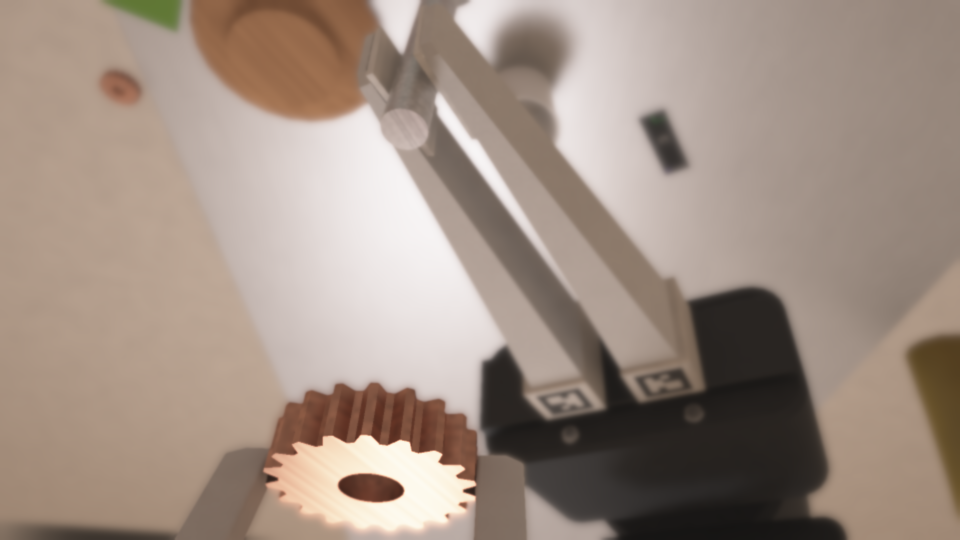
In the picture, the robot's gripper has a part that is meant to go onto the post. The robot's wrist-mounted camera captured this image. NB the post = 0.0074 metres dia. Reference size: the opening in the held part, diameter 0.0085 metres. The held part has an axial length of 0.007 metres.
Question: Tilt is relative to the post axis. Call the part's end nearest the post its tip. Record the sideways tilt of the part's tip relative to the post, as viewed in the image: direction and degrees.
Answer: Left, 3°
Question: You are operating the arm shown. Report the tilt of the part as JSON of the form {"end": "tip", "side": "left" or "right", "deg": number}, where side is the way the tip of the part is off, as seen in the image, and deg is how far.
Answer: {"end": "tip", "side": "left", "deg": 3}
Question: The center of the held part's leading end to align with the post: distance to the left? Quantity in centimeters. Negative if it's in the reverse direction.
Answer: +0.66
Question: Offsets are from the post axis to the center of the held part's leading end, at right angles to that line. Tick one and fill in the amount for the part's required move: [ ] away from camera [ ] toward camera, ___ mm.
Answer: Toward camera, 21.0 mm
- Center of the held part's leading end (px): [378, 437]
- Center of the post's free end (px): [403, 129]
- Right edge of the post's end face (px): [427, 136]
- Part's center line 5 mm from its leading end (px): [373, 472]
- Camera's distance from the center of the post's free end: 10.4 cm
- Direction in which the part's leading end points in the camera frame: [0.03, -0.73, 0.68]
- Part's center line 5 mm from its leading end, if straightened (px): [371, 472]
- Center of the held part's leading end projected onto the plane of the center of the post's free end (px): [421, 236]
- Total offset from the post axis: 2.20 cm
